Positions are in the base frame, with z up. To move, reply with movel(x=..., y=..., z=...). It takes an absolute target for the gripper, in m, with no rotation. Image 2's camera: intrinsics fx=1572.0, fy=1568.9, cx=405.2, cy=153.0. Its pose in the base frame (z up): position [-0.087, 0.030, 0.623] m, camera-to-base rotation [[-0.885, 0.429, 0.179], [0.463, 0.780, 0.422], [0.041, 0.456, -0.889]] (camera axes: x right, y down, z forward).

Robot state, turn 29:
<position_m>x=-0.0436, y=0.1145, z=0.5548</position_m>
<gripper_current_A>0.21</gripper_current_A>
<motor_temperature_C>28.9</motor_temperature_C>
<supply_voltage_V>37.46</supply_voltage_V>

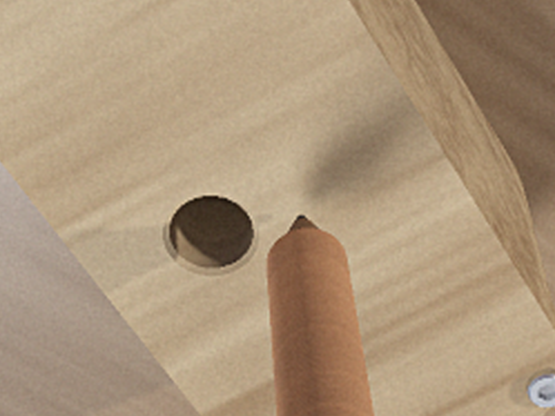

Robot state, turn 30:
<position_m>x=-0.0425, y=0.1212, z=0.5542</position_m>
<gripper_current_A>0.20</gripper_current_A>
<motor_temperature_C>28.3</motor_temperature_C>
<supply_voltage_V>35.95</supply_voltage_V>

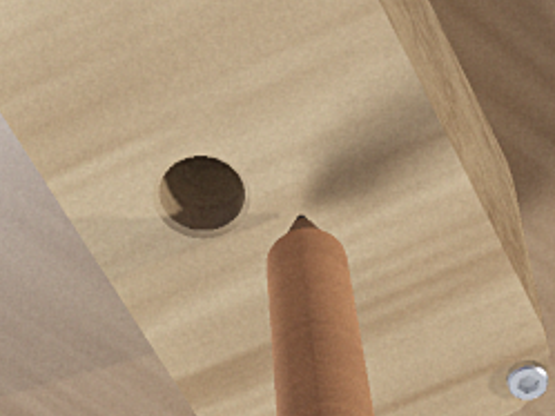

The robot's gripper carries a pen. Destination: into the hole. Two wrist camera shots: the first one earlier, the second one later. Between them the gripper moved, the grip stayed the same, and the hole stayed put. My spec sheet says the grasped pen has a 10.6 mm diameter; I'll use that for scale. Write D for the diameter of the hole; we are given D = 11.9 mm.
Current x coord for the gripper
-0.0425 m

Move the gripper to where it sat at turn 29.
movel(x=-0.0436, y=0.1145, z=0.5548)
